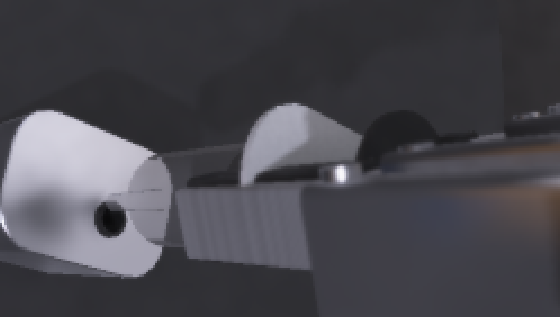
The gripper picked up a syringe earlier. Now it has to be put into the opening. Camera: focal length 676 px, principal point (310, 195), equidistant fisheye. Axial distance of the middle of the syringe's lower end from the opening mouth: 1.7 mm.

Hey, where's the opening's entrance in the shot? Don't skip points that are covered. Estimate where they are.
(113, 219)
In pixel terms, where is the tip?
(112, 201)
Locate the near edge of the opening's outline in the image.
(102, 220)
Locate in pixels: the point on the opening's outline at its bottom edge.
(114, 232)
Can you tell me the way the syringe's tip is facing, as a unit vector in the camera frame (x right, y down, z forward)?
[-0.73, 0.03, 0.68]
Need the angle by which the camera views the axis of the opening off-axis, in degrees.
35.5
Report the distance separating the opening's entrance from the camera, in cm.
17.9 cm
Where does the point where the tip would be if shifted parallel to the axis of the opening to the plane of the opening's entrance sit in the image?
(109, 202)
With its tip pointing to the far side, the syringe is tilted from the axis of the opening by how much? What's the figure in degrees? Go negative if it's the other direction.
5.4
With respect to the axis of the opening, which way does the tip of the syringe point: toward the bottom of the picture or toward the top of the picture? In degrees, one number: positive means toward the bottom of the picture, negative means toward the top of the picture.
-1.5
